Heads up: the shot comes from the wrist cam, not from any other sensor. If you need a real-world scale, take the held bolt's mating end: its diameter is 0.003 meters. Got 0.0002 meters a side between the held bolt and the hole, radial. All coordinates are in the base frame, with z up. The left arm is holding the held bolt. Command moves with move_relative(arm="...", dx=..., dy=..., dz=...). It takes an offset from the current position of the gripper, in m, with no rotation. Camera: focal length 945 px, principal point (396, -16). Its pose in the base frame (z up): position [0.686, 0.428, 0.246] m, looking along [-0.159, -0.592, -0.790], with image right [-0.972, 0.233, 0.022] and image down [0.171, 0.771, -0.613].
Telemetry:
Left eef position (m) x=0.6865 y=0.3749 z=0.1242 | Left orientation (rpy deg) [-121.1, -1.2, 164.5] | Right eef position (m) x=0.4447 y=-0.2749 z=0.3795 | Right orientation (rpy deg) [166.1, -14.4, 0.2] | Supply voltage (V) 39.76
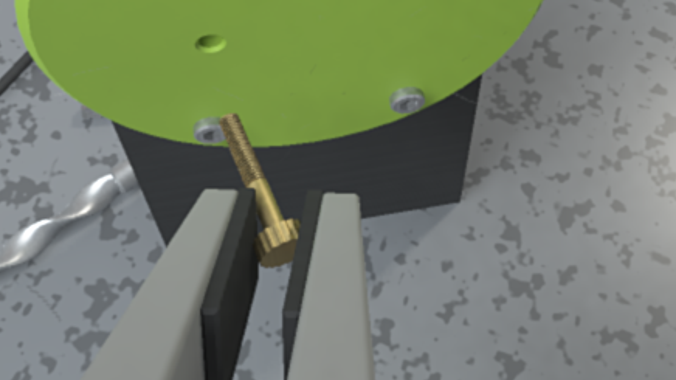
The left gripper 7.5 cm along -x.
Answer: move_relative(arm="left", dx=-0.0750, dy=0.0000, dz=0.0000)
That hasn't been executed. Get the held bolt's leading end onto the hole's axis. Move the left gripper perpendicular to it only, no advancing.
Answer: move_relative(arm="left", dx=0.0012, dy=-0.0001, dz=0.0048)
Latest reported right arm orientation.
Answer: [166.1, -14.4, 0.2]
